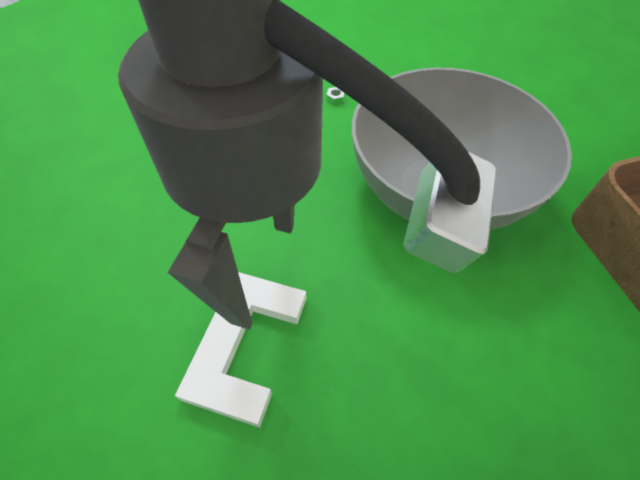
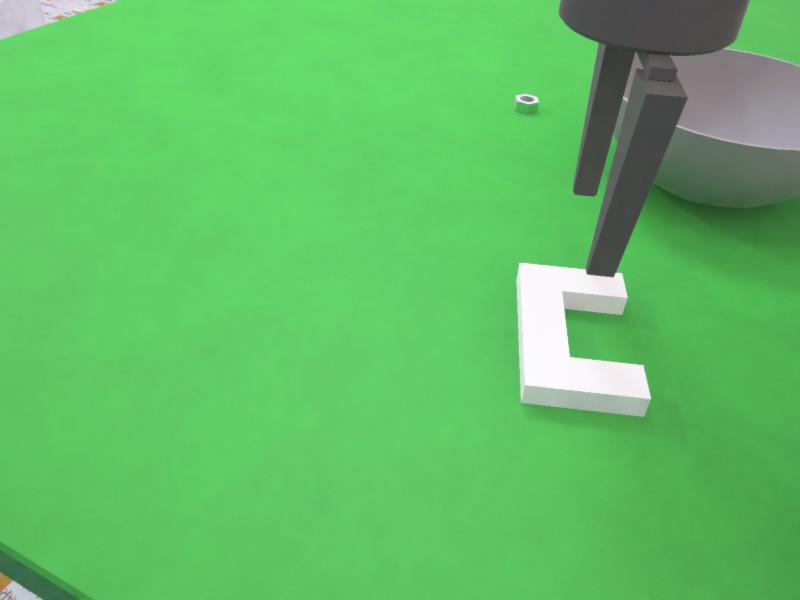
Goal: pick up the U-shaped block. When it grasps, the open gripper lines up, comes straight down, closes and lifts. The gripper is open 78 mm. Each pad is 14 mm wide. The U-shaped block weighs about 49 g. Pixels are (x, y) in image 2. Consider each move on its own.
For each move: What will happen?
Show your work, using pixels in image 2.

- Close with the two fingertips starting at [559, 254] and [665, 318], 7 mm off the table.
Way in: clear.
The fingers overlap it by 6 mm from their tips.
They meet a corner or a slope.
That's too steep for friction to hold.
Answer: It slips out as the fingers close.

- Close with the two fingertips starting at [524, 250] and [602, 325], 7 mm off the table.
Way in: clear.
The fingers overlap it by 6 mm from their tips.
Width at the pads: 36 mm
Once gripped, the pads press on it head-on.
Weight: about 49 g
Center of mass: [565, 331], 40 mm horizontally from the middle of where it's gripped
The pads can hold that.
Answer: It's held firmly, and lifts cleanly.

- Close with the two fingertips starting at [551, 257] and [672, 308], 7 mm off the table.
Way in: clear.
The fingers overlap it by 6 mm from their tips.
They meet a corner or a slope.
That's too steep for friction to hold.
Answer: It slips out as the fingers close.
